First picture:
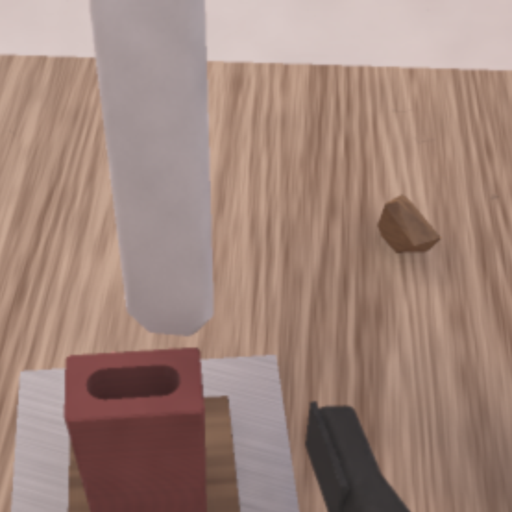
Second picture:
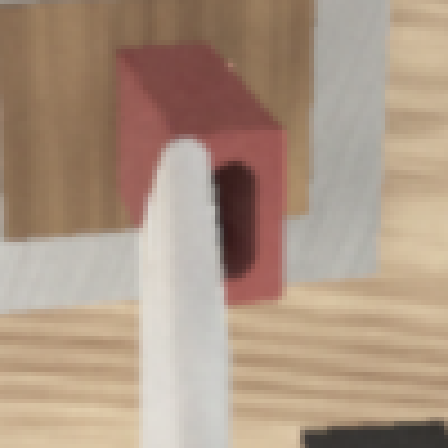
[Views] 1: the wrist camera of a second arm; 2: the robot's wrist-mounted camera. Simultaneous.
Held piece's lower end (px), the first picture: (171, 328)
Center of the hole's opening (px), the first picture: (133, 382)
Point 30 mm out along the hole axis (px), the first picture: (115, 258)
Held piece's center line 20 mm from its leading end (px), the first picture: (163, 229)
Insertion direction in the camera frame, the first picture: [0.03, 0.53, 0.85]
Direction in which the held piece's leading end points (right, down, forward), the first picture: [0.05, 0.68, 0.73]
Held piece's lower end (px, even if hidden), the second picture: (174, 185)
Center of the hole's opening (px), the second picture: (231, 222)
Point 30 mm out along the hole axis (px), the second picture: (298, 323)
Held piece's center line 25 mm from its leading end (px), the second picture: (178, 270)
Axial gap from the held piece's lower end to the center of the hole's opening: 3.9 mm
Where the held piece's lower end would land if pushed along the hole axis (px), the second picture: (167, 174)
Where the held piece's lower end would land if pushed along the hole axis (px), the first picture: (172, 342)
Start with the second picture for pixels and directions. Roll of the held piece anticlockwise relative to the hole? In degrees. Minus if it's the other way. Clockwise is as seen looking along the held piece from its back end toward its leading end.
-14.6
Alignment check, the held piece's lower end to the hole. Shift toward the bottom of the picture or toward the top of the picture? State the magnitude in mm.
7.4 mm down
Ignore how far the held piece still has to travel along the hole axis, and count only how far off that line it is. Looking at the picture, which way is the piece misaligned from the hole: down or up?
Up
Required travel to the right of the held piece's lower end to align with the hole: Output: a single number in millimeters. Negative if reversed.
8.4
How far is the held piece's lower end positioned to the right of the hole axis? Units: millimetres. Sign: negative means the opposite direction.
-8.4
